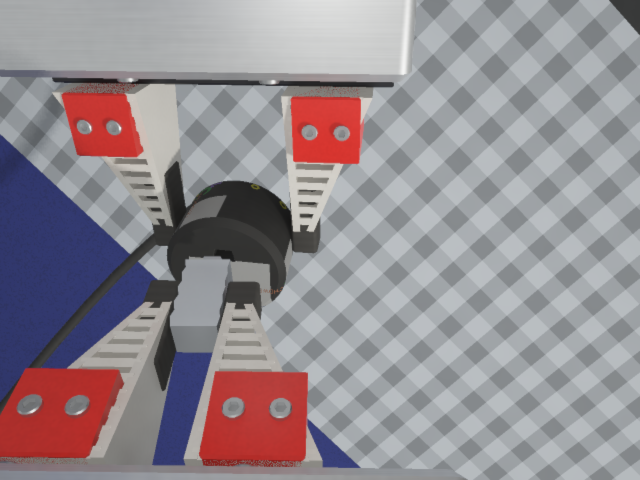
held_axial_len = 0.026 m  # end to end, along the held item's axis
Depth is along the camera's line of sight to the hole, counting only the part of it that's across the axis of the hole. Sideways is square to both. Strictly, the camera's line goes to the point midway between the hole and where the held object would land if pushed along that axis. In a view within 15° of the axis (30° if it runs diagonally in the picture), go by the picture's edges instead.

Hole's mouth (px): (223, 255)
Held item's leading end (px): (213, 260)
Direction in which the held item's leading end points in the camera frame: [-0.01, -0.66, 0.75]
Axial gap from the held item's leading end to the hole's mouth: 8.5 mm
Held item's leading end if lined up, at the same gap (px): (215, 274)
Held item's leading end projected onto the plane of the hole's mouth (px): (221, 241)
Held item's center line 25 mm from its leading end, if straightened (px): (182, 329)

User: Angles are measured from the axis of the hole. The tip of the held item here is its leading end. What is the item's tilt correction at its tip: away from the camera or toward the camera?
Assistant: The tip needs 2° away from the camera.

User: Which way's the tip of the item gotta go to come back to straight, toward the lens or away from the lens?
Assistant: Away

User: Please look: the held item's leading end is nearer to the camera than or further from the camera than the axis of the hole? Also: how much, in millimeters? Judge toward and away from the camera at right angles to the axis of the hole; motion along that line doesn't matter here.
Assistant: Nearer, 4.4 mm

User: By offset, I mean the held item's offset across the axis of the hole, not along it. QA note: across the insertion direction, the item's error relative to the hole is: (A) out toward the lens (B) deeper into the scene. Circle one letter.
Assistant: A

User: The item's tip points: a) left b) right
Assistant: a

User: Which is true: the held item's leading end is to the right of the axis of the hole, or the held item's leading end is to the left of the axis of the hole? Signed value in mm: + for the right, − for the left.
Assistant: -2.0

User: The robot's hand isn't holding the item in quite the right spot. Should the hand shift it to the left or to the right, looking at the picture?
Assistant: It should shift it to the right.
